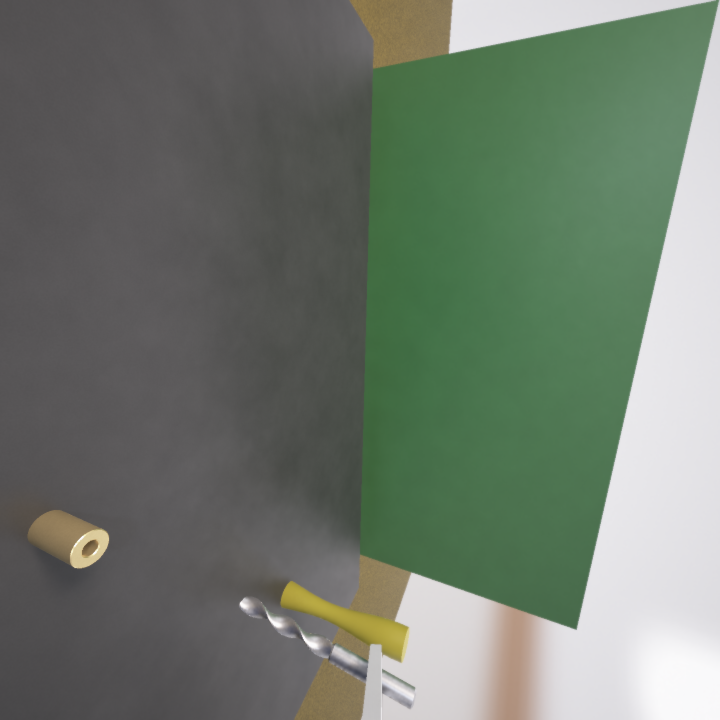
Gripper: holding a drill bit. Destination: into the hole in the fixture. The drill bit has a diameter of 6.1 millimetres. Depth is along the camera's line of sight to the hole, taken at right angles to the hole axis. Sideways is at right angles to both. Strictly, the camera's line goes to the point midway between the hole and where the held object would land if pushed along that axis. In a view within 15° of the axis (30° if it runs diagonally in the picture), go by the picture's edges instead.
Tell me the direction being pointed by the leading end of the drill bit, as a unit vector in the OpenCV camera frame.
[-0.92, -0.29, 0.27]
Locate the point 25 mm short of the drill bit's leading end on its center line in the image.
(297, 632)
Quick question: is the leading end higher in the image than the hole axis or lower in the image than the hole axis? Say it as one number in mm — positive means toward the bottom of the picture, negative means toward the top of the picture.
-6.2
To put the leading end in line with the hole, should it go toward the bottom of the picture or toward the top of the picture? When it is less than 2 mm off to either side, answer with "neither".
down
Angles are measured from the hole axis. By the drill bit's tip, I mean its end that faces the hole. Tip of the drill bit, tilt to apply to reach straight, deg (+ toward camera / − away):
-11°
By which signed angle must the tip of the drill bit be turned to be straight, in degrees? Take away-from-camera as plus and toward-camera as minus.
+11°
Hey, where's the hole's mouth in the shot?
(90, 548)
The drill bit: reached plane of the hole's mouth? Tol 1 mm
no
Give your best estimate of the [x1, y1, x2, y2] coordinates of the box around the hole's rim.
[82, 540, 99, 557]
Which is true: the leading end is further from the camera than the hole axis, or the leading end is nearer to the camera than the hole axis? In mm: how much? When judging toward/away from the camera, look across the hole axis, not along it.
further, 5.2 mm
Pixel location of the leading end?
(243, 601)
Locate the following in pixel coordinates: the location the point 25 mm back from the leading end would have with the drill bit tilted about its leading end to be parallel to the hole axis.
(296, 625)
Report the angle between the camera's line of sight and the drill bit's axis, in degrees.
73°
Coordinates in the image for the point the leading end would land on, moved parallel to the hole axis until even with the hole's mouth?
(108, 538)
